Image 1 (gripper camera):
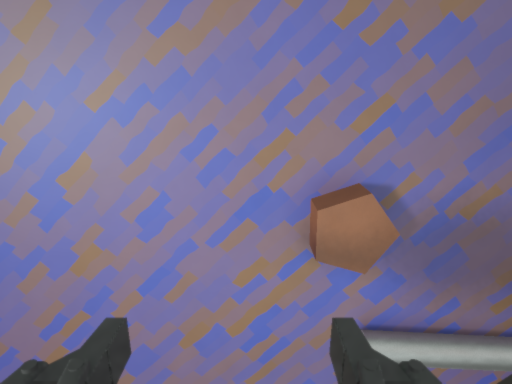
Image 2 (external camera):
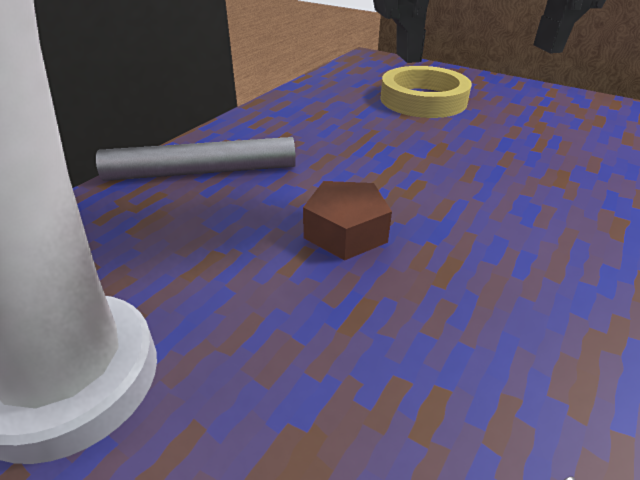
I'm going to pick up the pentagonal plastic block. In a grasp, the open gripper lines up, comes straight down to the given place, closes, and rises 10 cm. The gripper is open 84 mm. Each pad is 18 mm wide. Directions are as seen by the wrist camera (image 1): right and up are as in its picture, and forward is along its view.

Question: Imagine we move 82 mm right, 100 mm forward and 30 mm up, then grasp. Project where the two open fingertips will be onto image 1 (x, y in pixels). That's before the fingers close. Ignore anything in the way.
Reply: (296, 233) and (411, 233)

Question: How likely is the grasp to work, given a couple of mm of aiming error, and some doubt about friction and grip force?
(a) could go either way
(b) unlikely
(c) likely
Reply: c

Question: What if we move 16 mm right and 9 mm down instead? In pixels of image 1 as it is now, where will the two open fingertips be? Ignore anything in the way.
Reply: (166, 357) and (367, 357)

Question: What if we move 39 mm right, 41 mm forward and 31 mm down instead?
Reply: (230, 359) and (384, 358)

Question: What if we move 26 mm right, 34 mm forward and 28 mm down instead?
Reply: (205, 360) and (366, 360)

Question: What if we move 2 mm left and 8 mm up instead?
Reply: (125, 317) and (326, 317)

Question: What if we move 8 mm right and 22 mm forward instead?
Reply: (163, 315) and (336, 315)

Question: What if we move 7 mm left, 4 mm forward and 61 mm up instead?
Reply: (116, 188) and (310, 189)

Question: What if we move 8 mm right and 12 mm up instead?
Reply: (148, 306) and (349, 306)
